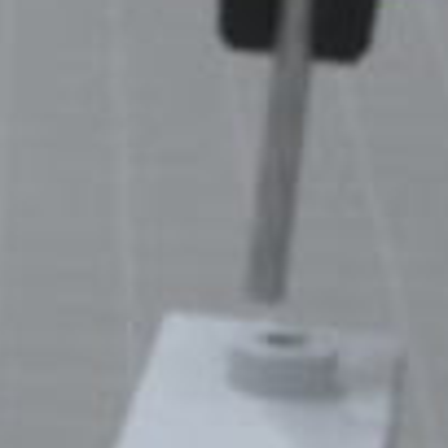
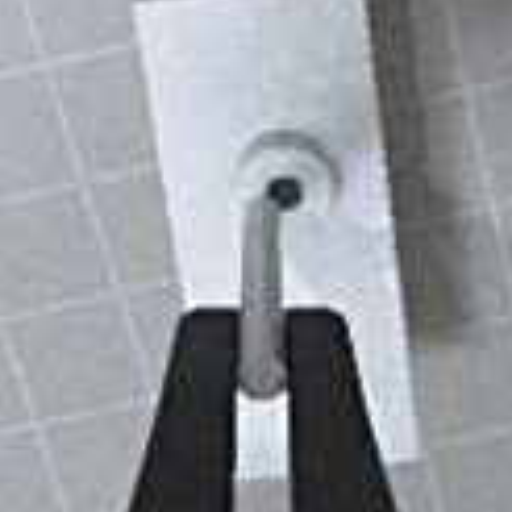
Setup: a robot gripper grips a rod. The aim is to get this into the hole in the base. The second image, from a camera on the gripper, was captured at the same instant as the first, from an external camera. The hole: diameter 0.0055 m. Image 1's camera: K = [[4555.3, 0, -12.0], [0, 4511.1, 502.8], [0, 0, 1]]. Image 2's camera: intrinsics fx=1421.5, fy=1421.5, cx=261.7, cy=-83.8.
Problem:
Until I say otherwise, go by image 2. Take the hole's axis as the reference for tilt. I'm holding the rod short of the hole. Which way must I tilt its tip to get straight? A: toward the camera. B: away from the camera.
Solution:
A

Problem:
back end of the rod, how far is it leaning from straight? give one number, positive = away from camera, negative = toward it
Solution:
-7°

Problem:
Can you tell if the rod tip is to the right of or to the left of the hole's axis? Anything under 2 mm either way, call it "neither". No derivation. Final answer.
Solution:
left

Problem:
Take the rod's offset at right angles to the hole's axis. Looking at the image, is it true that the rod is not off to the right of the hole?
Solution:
Yes
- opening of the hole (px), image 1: (285, 340)
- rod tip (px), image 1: (263, 303)
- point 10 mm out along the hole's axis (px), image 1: (292, 264)
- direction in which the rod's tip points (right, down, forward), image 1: [-0.11, 0.97, 0.21]
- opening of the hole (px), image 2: (284, 193)
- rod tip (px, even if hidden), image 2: (261, 210)
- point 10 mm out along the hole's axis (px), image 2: (286, 230)
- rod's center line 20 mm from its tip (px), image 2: (261, 273)
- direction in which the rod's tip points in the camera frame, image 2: [0.00, -0.18, 0.98]
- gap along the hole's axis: 4 mm
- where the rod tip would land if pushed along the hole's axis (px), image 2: (261, 194)
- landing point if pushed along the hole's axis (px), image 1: (259, 336)

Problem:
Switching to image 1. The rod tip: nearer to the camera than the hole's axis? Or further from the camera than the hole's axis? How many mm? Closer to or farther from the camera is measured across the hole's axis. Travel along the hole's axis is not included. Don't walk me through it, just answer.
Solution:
0 mm
